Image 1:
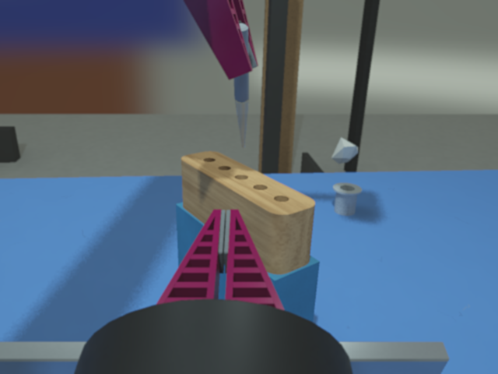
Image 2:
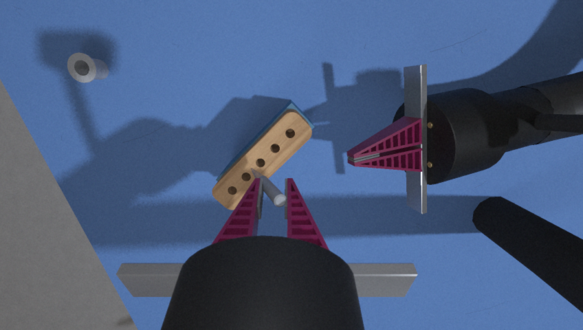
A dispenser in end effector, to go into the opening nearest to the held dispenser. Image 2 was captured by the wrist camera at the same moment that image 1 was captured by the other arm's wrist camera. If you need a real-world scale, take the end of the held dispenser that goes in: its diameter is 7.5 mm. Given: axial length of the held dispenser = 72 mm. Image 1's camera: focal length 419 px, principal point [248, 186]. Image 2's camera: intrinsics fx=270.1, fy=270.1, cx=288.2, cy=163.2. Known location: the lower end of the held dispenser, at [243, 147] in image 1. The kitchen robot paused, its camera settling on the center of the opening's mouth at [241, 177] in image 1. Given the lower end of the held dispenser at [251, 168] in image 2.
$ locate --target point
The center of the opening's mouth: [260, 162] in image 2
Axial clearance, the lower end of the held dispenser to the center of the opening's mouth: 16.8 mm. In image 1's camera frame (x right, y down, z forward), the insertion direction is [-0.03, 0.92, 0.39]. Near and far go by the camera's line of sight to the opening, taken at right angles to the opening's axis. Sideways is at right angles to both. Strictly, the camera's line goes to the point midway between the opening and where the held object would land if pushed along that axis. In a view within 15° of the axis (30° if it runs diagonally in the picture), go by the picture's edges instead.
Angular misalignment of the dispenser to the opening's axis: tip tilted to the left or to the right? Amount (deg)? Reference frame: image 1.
right, 2 deg
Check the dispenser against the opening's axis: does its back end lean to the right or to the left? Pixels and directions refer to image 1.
left
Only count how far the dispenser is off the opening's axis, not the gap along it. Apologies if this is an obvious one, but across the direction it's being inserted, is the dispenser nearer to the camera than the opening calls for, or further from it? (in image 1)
further
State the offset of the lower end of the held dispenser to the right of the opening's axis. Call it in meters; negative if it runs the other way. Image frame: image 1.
+0.001
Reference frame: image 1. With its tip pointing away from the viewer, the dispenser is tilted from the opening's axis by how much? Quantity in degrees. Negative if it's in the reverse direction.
+21
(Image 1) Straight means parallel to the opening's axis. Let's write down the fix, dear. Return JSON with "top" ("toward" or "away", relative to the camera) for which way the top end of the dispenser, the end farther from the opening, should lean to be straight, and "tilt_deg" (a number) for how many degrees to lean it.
{"top": "away", "tilt_deg": 21}
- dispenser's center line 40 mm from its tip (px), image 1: [241, 86]
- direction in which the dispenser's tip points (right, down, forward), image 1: [0.01, 0.73, 0.69]
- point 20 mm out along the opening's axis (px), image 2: [257, 169]
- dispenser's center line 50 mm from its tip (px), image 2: [269, 188]
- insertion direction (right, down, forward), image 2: [0.00, -0.27, 0.96]
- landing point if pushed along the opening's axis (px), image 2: [254, 163]
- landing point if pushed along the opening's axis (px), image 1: [242, 173]
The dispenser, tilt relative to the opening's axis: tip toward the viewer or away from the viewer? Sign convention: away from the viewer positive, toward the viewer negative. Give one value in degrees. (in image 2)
+9
